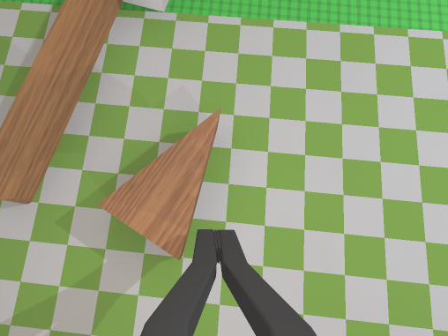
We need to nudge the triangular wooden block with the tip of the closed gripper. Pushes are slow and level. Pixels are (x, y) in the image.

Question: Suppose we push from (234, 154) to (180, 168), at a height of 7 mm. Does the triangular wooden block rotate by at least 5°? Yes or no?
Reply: Yes
